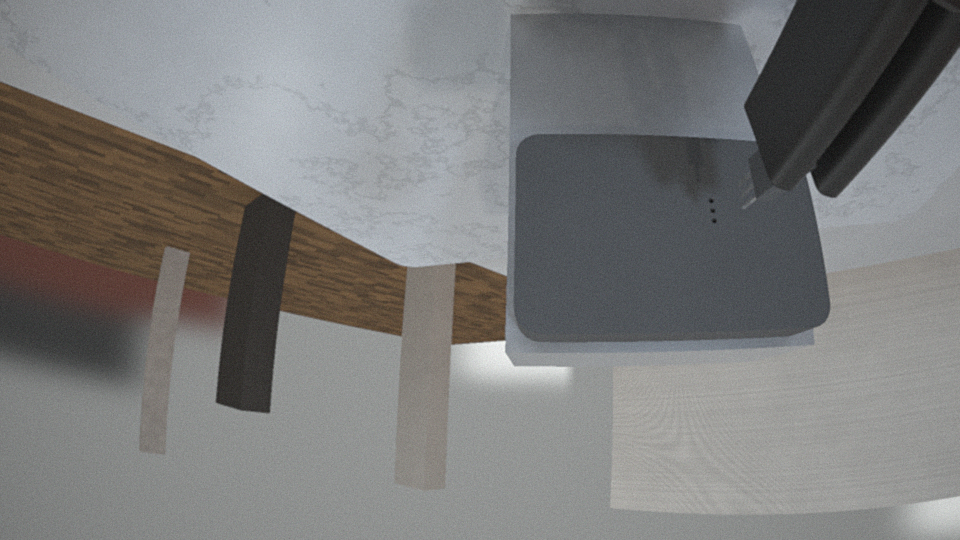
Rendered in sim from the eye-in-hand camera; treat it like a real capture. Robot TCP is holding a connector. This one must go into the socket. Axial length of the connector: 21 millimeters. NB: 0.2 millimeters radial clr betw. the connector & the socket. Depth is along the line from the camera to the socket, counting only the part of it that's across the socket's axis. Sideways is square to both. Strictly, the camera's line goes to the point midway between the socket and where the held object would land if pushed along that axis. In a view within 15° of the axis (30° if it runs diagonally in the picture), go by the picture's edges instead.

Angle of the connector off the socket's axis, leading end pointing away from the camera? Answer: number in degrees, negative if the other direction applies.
-10
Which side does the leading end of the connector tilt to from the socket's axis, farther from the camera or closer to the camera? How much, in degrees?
10° closer
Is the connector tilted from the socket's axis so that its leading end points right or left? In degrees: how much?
7° left
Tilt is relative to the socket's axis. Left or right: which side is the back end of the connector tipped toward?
Right
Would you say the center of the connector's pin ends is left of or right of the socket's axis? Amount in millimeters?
3 mm right
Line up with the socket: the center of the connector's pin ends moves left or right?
Left
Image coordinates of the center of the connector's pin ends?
[741, 195]
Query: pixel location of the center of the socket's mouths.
[712, 210]
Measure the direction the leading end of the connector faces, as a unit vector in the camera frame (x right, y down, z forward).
[-0.10, 0.32, 0.94]
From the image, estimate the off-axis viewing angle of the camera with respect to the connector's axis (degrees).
46
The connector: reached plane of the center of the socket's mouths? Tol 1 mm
No
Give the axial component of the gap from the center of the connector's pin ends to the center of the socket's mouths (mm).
15
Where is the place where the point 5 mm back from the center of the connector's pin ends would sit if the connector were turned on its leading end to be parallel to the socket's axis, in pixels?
[750, 184]
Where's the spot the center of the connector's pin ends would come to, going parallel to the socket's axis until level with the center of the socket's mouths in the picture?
[716, 224]
